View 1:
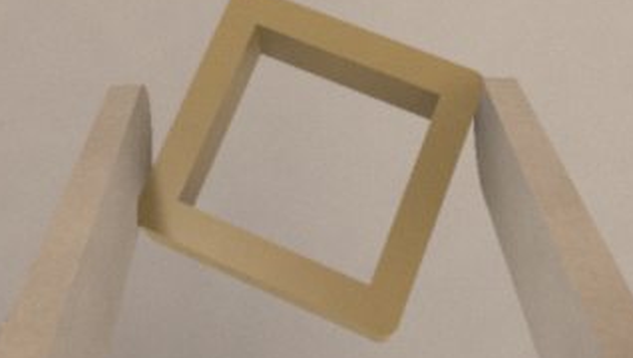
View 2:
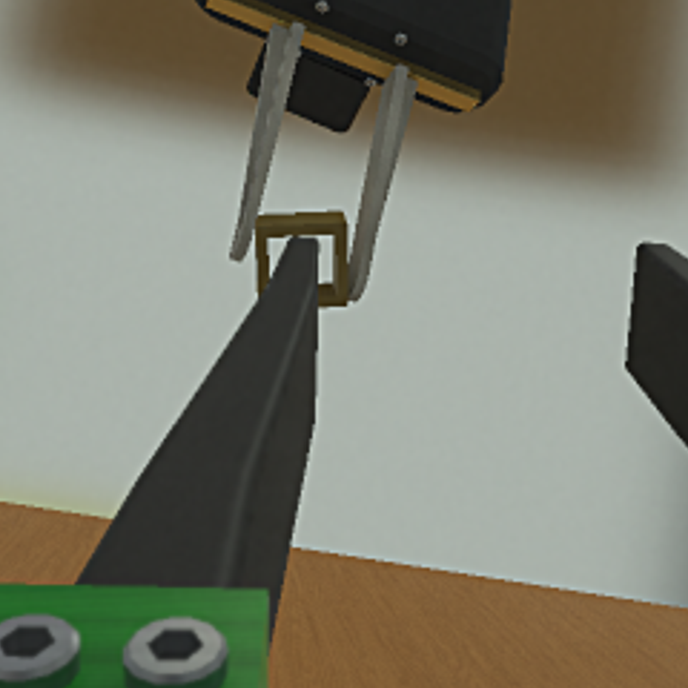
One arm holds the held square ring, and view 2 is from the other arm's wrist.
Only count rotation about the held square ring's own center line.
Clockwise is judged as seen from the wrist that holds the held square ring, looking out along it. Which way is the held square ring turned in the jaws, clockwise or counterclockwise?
clockwise
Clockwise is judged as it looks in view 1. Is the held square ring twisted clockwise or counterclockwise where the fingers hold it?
clockwise
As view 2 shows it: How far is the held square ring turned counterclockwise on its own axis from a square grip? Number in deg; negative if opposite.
24
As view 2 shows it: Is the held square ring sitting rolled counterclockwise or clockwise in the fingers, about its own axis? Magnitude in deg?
counterclockwise, 24 deg
